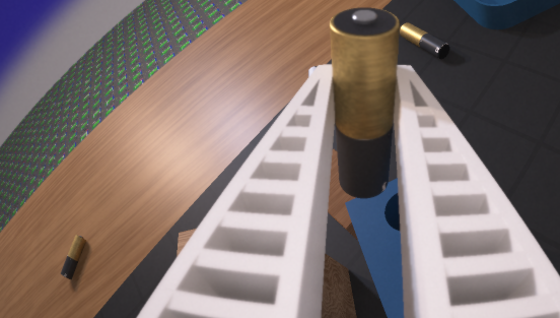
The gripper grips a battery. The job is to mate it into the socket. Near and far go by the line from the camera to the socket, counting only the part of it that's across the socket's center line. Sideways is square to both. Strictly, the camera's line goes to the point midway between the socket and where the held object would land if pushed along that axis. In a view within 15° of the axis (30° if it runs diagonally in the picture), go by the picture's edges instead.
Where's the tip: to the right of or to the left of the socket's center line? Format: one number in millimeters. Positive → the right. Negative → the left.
-6.5
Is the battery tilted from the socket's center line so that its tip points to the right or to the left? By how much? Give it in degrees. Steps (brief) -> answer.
Tip at (363, 179)
50 mm back along its center line: (364, 20)
If it were straight, that would be at (282, 57)
The difference has a component of 92.1 px to the right
At about 5.09 px/mm, that's 92.1 / 5.09 = 18.1 mm
Its tail end leans asin(18.1 / 50) = 21° that way, so its tip points to the left
So: 21 degrees left
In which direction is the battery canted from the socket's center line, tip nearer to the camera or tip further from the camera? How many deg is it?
2 degrees nearer
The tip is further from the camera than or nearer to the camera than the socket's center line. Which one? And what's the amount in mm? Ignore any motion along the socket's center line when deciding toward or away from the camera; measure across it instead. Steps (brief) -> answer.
Tip at (363, 179), socket at (406, 210)
Gap along the axis ≈ 36.8 mm
Pushed straight in, it lands at (394, 223)
Its miss has a component of 4.5 px nearer to the camera
Scale that way ≈ 2.38 px/mm
Offset = 4.5 / 2.38 = 1.9 mm
So: 1.9 mm nearer
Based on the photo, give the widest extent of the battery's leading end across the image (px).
49
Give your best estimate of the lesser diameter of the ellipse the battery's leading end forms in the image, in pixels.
38
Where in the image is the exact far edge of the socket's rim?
(395, 193)
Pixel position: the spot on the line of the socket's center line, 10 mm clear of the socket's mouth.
(400, 199)
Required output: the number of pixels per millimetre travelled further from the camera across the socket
2.4
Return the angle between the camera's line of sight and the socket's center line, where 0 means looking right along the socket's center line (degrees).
25
